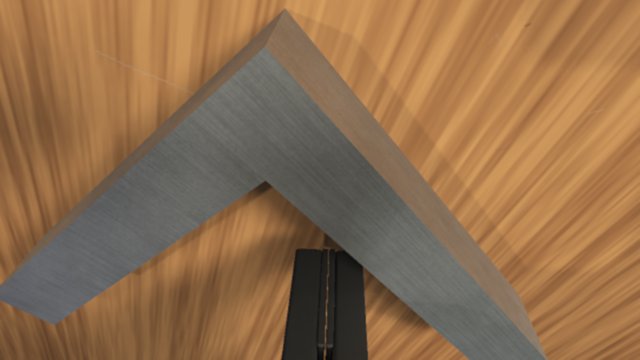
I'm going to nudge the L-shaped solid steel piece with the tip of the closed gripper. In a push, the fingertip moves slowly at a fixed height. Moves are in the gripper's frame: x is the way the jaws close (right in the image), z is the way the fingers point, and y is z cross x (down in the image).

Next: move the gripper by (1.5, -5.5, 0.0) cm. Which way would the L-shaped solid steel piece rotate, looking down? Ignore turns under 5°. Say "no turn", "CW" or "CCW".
CCW

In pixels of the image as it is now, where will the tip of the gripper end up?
(397, 114)

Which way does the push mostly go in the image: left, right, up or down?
up

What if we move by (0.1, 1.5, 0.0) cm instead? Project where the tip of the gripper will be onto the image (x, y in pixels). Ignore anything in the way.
(329, 286)

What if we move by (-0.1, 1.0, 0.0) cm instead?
(325, 277)

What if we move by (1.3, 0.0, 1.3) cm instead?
(365, 233)

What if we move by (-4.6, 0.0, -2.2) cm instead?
(167, 312)
